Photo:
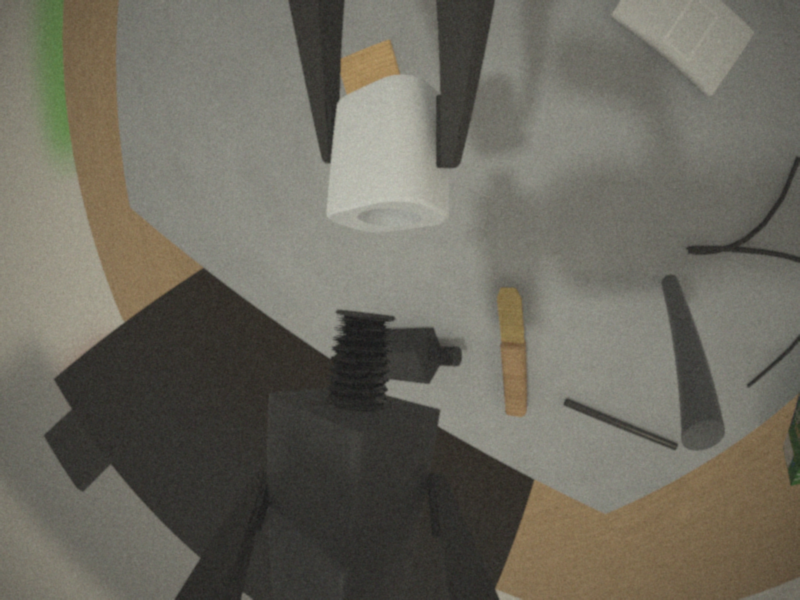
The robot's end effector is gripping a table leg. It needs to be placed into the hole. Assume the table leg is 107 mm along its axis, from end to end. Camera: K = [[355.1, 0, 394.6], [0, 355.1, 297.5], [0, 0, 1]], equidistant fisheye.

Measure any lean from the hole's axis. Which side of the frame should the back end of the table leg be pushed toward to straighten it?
Right
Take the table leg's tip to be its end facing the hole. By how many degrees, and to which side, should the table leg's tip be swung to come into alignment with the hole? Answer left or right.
5 degrees, left
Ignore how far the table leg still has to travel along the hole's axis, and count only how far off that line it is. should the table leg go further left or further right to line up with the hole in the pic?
further right
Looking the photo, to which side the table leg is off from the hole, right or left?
Left
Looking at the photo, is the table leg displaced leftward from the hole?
Yes
